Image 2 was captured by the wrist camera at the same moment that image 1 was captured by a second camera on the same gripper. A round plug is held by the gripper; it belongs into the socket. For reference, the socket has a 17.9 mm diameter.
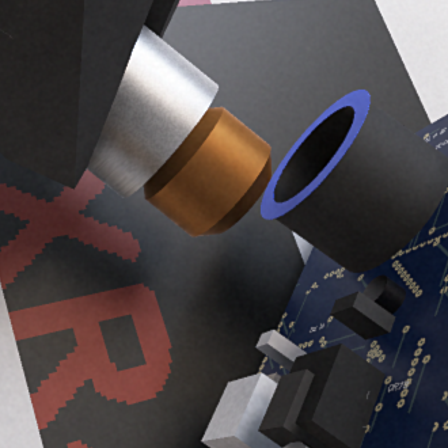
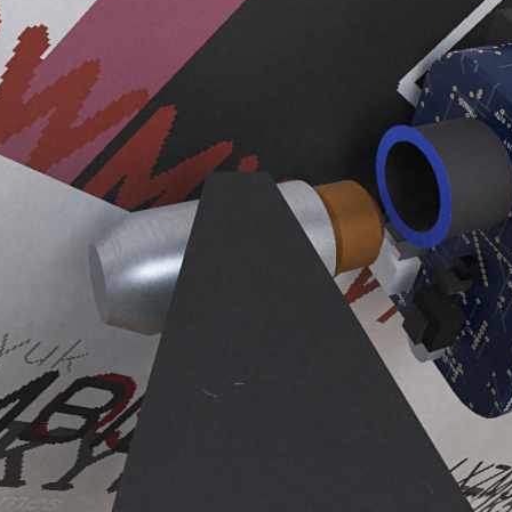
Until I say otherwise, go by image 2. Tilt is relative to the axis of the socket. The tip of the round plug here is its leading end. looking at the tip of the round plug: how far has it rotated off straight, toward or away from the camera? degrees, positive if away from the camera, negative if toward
+4°
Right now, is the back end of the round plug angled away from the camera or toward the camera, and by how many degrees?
Toward the camera, 4 degrees
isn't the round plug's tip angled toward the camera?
no
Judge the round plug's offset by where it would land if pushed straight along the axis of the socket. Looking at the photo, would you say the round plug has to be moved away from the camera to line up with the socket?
No
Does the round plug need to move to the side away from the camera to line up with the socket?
No
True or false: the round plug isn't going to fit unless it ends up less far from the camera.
True
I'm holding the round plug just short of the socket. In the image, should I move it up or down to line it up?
up
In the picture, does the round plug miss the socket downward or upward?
It misses downward in the picture.
